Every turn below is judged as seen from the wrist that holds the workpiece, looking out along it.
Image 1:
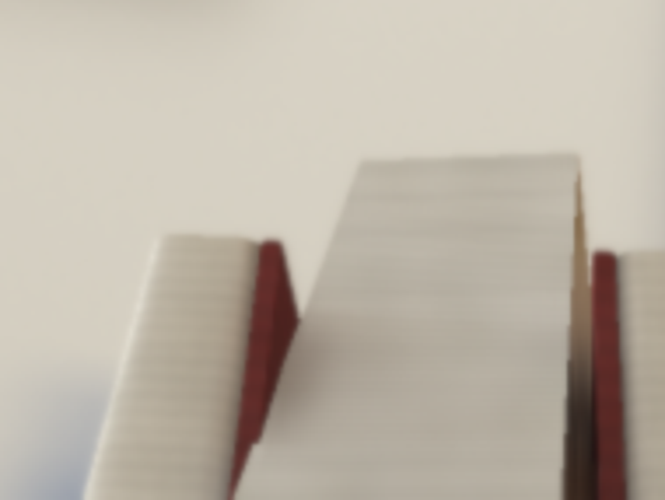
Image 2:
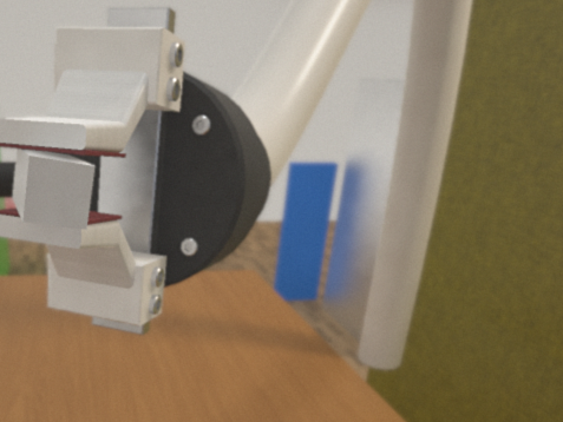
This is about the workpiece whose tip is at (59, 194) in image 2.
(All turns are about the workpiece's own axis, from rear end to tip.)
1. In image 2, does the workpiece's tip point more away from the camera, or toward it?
Toward
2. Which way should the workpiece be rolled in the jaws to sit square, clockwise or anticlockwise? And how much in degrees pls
Clockwise, 4°
